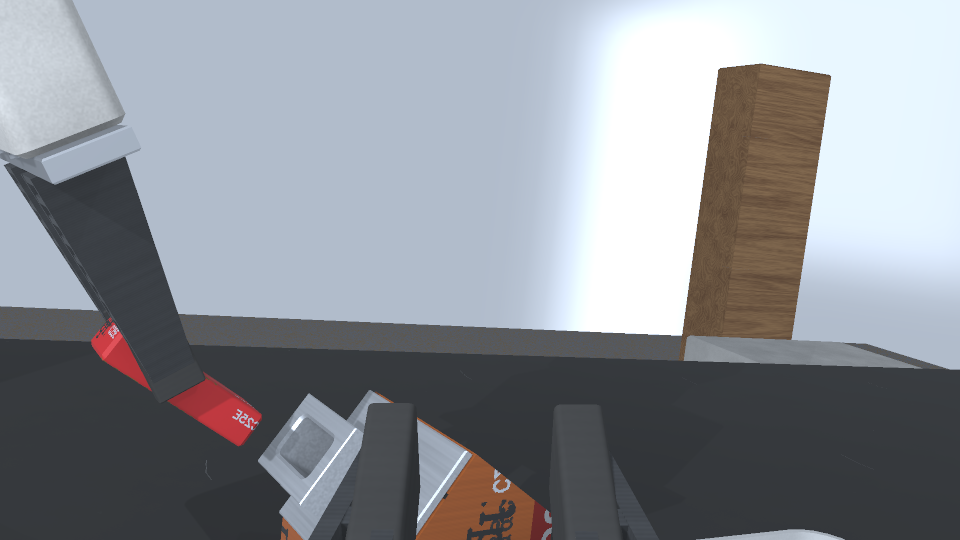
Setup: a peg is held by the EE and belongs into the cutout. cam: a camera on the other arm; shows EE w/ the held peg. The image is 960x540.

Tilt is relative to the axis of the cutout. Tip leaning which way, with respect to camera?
Toward the camera.
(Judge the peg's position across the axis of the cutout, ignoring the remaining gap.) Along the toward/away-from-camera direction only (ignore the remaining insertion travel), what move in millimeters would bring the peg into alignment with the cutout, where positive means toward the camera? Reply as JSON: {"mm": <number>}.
{"mm": 17}
